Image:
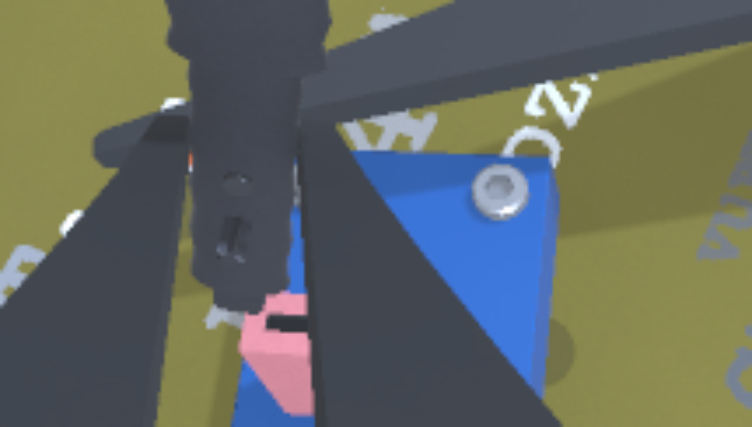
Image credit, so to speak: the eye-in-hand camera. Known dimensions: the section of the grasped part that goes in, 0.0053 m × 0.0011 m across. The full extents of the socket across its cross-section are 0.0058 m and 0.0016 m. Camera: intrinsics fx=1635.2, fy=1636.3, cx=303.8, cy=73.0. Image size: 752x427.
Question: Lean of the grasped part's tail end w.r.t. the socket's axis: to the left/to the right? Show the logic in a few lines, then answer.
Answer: Bottom at [238, 309]
30 mm back along its center line: [244, 131]
If it were straight, that would be at [148, 182]
The difference has a component of 89.2 px to the right
At about 10.94 px/mm, that's 89.2 / 10.94 = 8.2 mm
Its tail end leans asin(8.2 / 30) = 16° that way, so its bottom points to the left
=> Right

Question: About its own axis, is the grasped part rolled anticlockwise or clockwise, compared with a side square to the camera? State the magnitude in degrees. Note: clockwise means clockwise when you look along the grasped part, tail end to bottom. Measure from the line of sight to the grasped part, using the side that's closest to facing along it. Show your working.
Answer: Across its bottom, its midline runs from [220, 305] to [257, 312]
Square to the camera, that would run from [219, 308] to [257, 309]
So it's rolled about 10° clockwise
=> 10° clockwise

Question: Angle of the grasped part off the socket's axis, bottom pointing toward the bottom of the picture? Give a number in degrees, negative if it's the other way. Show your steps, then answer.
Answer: Bottom at [238, 309]
30 mm back along its center line: [244, 131]
If it were straight, that would be at [148, 182]
The difference has a component of 49.2 px toward the top of the picture
At about 10.08 px/mm, that's 49.2 / 10.08 = 4.9 mm
Its tail end leans asin(4.9 / 30) = 9° that way, so its bottom points toward the bottom of the picture
=> 9

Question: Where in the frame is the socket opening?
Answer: [293, 323]

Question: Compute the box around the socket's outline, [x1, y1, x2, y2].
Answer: [266, 315, 320, 332]

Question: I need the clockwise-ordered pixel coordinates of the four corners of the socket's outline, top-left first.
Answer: [268, 315], [320, 318], [318, 332], [266, 328]

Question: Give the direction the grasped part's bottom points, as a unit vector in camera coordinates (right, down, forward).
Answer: [-0.05, 0.64, 0.77]

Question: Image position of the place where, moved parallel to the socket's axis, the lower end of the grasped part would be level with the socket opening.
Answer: [256, 333]
